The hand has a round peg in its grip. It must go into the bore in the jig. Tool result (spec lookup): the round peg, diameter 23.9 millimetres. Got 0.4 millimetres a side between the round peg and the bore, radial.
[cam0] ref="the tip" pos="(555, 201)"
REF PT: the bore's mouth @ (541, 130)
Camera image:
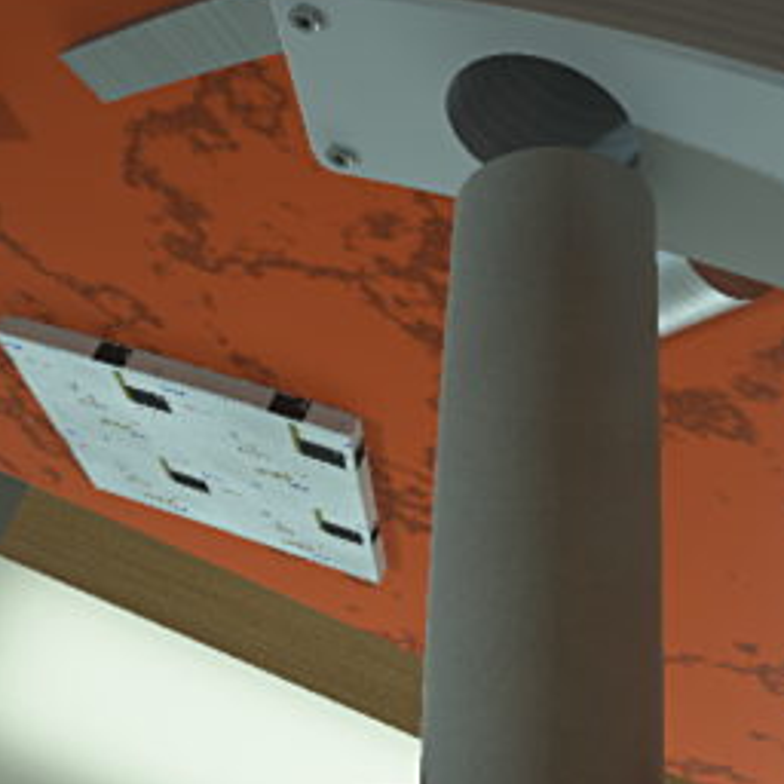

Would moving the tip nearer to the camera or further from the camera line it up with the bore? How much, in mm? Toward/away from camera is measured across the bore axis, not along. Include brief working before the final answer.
Tip at (555, 201), bore at (541, 130)
Gap along the axis ≈ 5.8 mm
Pushed straight in, it lands at (573, 169)
Its miss has a component of 21.8 px further from the camera
Scale that way ≈ 5.15 px/mm
Offset = 21.8 / 5.15 = 4.2 mm
Answer: nearer, 4.2 mm
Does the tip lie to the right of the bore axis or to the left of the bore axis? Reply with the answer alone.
right
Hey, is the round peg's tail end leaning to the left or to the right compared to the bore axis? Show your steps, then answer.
Tip at (555, 201)
50 mm back along its center line: (546, 577)
If it were straight, that would be at (385, 550)
The difference has a component of 153.9 px to the right
At about 9.67 px/mm, that's 153.9 / 9.67 = 15.9 mm
Its tail end leans asin(15.9 / 50) = 19° that way, so its tip points to the left
Answer: right
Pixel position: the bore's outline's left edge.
(448, 87)
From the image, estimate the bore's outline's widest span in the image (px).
205 px
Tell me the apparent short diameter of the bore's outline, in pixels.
129 px
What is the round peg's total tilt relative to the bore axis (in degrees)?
19°
